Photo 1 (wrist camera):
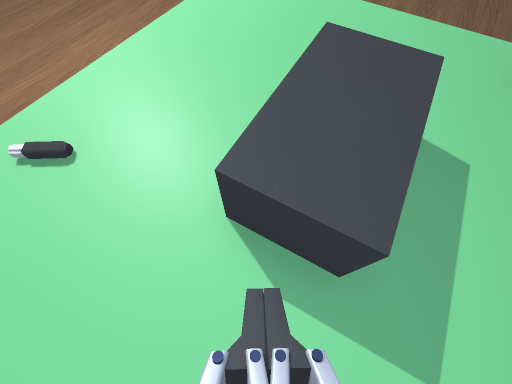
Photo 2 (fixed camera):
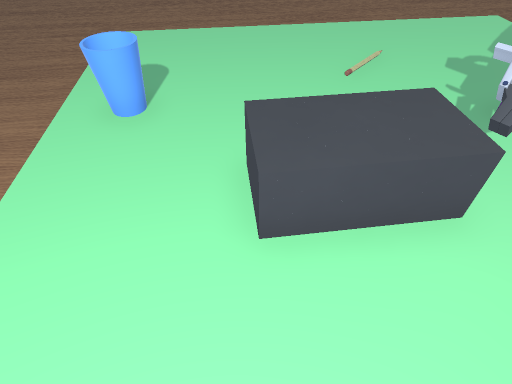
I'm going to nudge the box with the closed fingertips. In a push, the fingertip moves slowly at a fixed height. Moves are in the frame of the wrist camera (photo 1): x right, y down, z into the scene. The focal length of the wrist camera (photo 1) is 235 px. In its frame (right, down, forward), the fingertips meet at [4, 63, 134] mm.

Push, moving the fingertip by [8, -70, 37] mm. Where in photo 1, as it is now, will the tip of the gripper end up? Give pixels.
[271, 182]

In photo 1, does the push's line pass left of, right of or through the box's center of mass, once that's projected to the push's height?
Left of it

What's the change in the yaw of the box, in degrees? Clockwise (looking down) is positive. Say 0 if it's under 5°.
8

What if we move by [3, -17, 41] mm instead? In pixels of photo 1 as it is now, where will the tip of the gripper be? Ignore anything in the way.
[265, 253]

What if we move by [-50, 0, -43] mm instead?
[138, 355]
